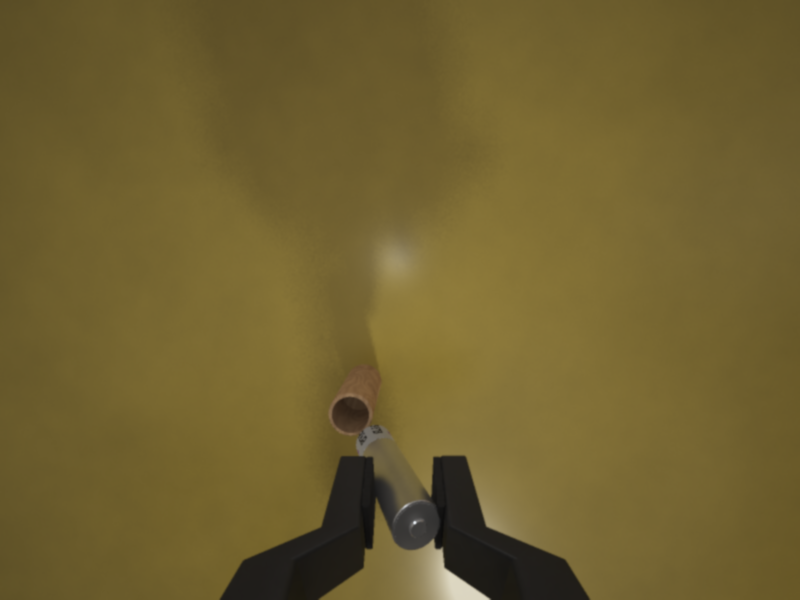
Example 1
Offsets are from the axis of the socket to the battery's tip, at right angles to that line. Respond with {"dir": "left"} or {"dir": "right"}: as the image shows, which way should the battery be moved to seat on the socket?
{"dir": "left"}
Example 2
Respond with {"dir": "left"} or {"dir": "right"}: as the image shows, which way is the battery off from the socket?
{"dir": "right"}
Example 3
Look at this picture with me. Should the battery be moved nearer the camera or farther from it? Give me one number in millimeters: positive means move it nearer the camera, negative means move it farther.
+6.9 mm
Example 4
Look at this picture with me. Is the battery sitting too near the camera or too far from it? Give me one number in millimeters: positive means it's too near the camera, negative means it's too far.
-6.9 mm
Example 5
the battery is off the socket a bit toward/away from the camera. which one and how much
away, 6.9 mm
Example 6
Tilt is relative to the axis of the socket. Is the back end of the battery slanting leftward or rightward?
It slants rightward.
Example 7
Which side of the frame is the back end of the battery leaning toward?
Right
